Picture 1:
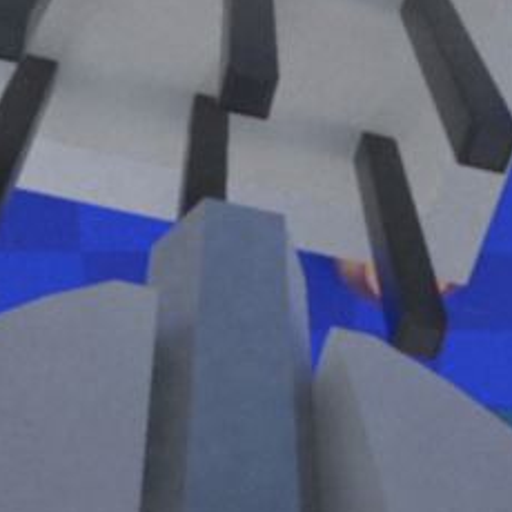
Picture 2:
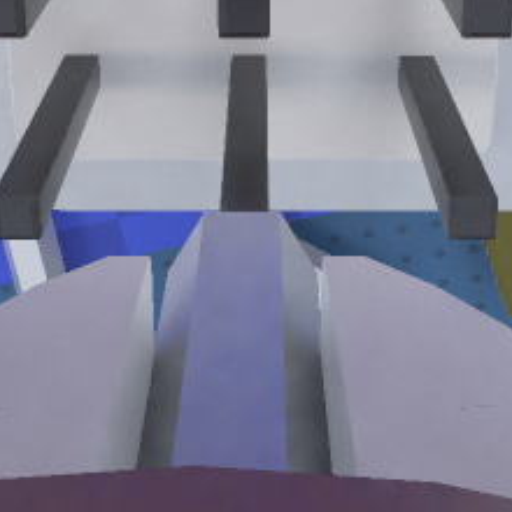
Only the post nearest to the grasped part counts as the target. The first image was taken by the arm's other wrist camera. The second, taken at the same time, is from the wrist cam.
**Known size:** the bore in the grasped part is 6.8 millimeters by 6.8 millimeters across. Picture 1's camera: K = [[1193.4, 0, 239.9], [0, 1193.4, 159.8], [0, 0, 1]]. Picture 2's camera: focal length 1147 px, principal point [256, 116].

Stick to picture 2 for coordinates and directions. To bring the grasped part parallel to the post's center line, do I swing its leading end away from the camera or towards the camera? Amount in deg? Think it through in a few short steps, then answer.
Leading end at [242, 270]
30 mm back along its center line: [235, 435]
If it were straight, that would be at [237, 447]
The difference has a component of 12.3 px towards the camera
At about 10.14 px/mm, that's 12.3 / 10.14 = 1.2 mm
Its rear end leans asin(1.2 / 30) = 2° that way, so its leading end points away from the camera
=> 2° towards
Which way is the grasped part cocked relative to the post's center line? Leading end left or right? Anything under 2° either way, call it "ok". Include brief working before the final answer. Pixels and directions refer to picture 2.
Leading end at [242, 270]
30 mm back along its center line: [235, 435]
If it were straight, that would be at [237, 447]
The difference has a component of 2.5 px left
At about 12.22 px/mm, that's 2.5 / 12.22 = 0.2 mm
Its rear end leans asin(0.2 / 30) = 0° that way
=> ok
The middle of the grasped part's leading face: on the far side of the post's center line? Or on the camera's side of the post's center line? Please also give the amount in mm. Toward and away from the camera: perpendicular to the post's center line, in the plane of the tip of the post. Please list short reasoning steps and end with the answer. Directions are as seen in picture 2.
Picture 2: leading end at [242, 270], post at [244, 221]
Picture 1: leading end at [228, 262], post at [248, 94]
Let g be the gap along the axis, d the offset away from picture 2's camera, and s the offset to the right in picture 2
s ≈ 0.0 mm
In picture 2 it looks 5.1 mm out along the axis: 0.44 g + 0.9 d = 5.1
In picture 1 it looks 16.8 mm out along the axis: 0.37 g - 0.89 d - 0.26 s = 16.8
Solving: g = 27.1 mm, d = -7.6 mm
=> 7.6 mm to the camera's side
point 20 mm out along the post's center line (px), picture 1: [248, 165]
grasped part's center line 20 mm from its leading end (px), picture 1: [224, 386]
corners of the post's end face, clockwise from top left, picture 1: [232, 69], [275, 79], [264, 119], [221, 109]
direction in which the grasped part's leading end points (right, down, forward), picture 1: [0.01, -0.45, 0.89]
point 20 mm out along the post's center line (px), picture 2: [242, 299]
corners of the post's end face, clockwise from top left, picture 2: [224, 203], [264, 203], [264, 239], [224, 239]
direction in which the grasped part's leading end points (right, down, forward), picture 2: [0.01, -0.32, 0.95]
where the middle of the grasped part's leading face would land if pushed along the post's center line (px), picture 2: [245, 167]
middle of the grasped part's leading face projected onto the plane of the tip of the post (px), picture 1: [231, 151]
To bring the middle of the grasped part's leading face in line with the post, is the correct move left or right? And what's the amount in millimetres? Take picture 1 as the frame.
2.0 mm right
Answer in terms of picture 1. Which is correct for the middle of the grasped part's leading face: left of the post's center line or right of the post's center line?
left
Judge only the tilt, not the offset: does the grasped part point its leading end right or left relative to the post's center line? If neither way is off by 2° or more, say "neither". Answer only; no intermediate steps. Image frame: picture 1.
neither
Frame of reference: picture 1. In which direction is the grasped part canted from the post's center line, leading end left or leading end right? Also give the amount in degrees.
0°
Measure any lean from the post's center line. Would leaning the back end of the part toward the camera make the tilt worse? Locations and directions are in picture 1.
No
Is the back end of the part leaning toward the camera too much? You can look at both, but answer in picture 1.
No
